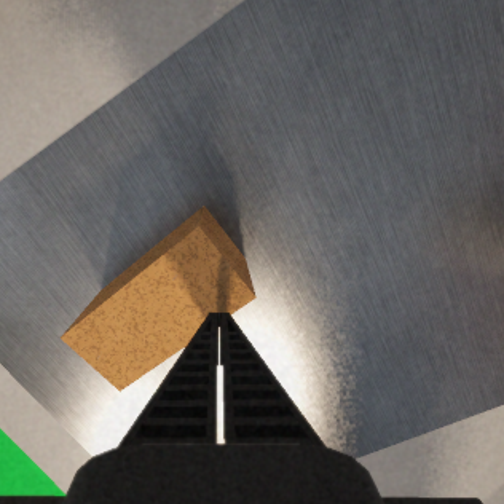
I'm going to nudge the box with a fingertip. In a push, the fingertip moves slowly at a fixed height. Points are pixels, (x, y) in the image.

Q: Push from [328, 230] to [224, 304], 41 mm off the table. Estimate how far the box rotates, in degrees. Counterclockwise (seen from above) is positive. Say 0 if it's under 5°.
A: -15
